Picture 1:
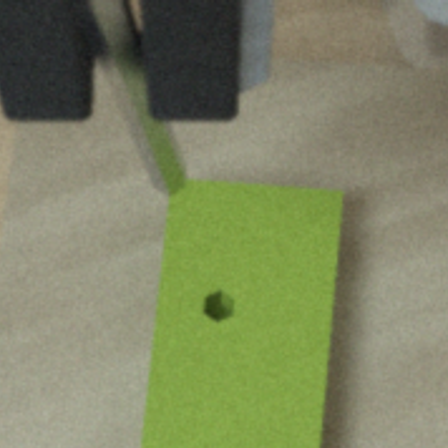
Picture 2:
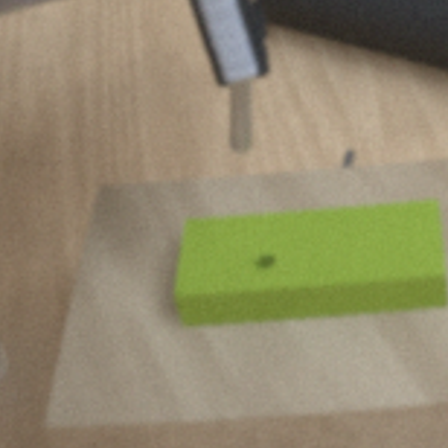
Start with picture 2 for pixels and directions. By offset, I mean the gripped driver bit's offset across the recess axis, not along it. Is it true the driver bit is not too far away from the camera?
Yes
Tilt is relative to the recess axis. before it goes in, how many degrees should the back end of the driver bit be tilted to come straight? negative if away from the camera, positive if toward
-5.4°
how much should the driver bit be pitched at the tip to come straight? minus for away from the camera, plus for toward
+5.4°
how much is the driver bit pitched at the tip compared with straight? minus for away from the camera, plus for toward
-5.4°
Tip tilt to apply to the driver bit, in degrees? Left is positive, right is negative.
-8.4°
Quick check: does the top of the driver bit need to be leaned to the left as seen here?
Yes.
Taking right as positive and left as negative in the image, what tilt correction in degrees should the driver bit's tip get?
8.4°
